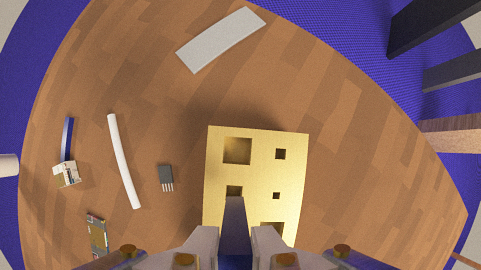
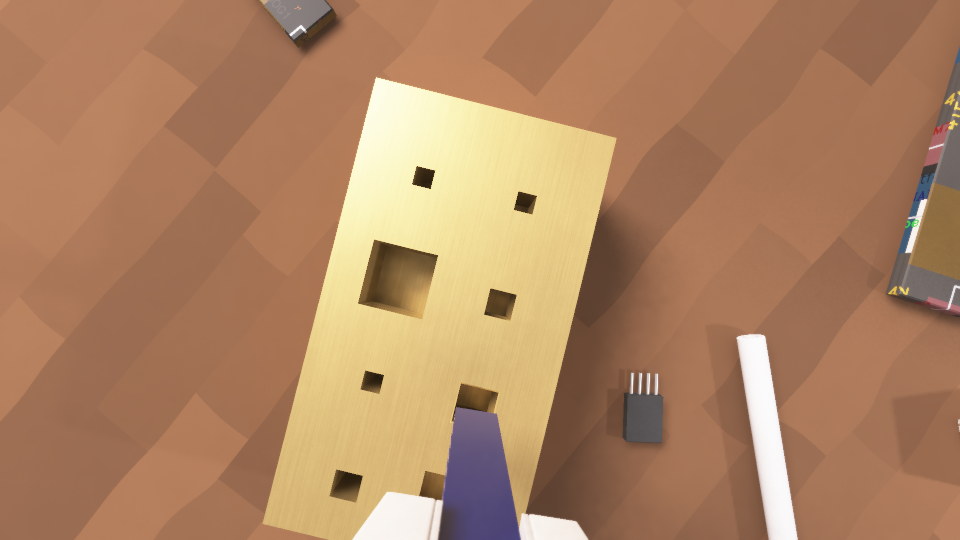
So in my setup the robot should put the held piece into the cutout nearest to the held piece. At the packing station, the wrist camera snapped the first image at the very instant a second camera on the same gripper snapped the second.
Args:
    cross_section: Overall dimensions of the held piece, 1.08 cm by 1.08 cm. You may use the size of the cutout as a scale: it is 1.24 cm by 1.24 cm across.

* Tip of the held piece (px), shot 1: (234, 204)
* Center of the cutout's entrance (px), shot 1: (233, 193)
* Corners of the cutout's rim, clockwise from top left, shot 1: (226, 185), (242, 186), (241, 201), (225, 200)
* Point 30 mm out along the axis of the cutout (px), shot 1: (233, 206)
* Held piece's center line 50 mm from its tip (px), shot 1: (235, 244)
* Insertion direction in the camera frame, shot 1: [-0.01, 0.02, 1.00]
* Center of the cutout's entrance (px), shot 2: (475, 407)
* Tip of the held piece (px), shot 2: (473, 431)
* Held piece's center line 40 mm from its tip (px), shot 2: (473, 508)
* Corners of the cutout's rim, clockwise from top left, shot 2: (460, 383), (498, 393), (489, 431), (451, 421)
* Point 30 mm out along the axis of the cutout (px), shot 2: (475, 440)
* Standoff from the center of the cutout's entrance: 24.9 mm
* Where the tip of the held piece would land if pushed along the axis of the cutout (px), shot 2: (473, 405)
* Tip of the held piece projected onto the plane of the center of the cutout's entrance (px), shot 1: (234, 194)

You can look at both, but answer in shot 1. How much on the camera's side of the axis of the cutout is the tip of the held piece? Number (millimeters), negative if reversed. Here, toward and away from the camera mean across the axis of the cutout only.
-0.6

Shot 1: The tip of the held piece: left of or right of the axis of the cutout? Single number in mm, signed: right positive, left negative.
0.8

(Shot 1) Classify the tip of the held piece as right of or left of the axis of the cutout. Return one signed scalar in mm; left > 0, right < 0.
-0.8

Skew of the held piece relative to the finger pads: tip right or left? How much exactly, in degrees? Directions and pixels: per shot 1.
0 degrees

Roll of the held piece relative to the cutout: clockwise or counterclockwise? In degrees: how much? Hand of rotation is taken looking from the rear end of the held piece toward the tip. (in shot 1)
Counterclockwise, 5 degrees

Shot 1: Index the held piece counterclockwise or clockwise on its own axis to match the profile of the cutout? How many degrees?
Clockwise, 5 degrees
